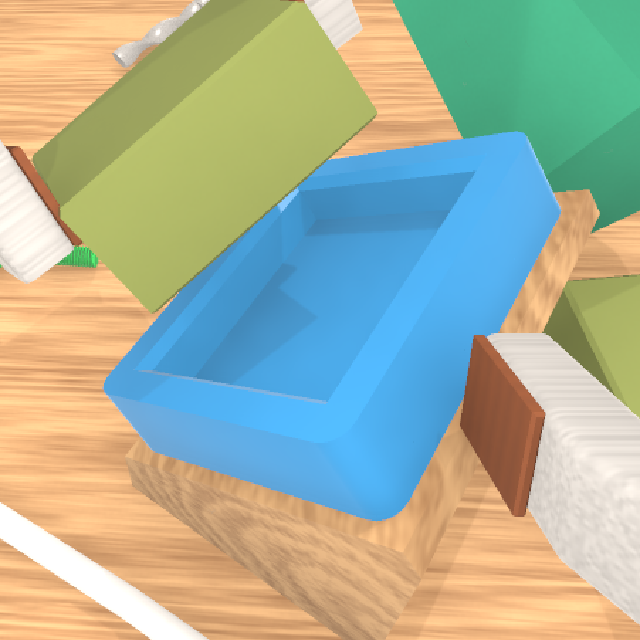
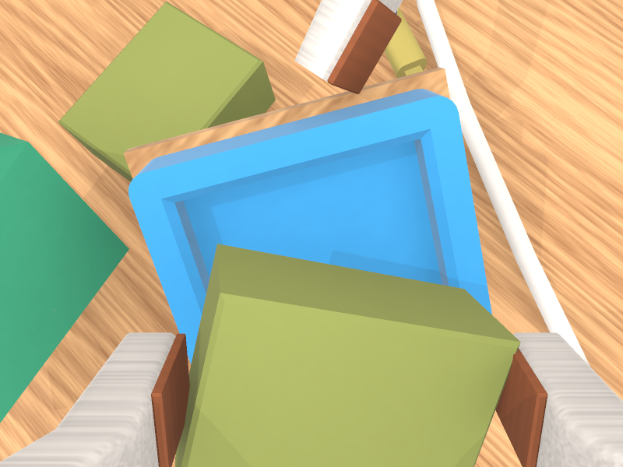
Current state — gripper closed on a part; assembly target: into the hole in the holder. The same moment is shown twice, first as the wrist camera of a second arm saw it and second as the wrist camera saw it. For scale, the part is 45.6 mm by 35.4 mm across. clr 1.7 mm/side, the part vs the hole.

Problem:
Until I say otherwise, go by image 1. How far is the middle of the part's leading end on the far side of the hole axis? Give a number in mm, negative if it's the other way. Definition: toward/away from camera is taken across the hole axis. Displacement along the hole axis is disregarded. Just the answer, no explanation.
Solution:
11.3

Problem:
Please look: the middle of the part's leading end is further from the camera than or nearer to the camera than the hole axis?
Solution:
Further

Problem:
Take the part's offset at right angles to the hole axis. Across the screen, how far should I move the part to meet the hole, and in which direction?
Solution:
3.8 mm to the right

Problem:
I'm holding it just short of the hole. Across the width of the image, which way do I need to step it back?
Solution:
To the right.

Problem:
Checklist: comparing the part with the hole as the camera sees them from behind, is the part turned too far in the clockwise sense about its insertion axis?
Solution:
Yes

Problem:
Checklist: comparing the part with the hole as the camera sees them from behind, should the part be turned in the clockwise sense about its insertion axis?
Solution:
No

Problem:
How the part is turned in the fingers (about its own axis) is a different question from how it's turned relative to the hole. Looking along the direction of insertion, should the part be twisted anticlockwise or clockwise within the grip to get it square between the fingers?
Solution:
anticlockwise

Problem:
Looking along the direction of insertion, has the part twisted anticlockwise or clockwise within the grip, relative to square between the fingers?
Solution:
clockwise

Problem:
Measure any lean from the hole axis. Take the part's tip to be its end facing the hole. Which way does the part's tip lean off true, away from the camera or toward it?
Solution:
Away

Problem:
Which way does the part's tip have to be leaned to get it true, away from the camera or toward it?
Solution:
Toward
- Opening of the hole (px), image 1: (305, 265)
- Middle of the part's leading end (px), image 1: (227, 186)
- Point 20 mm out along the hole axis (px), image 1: (244, 168)
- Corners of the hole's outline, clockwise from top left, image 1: (294, 184), (472, 162), (321, 391), (146, 363)
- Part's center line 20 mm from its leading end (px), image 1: (156, 98)
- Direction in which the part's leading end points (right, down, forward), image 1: [0.60, 0.70, 0.39]
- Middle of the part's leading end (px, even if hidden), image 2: (321, 354)
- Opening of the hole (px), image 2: (321, 264)
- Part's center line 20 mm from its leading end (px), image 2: (345, 419)
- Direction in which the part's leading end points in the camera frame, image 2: [-0.17, -0.30, 0.94]
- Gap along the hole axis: 14.7 mm
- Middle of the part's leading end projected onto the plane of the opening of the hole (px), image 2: (316, 318)
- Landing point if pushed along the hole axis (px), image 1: (269, 250)

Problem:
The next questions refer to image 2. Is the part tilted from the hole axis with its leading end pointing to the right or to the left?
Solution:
Left

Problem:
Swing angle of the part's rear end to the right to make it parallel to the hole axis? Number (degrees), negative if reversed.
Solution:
-7
